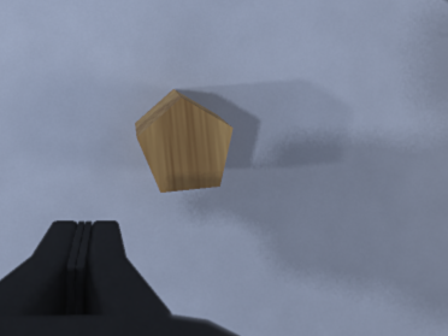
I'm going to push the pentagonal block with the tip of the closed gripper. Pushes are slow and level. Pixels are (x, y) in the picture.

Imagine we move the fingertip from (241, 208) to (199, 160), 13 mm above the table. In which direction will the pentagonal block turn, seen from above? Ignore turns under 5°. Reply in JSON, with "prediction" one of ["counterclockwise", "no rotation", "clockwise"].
{"prediction": "no rotation"}
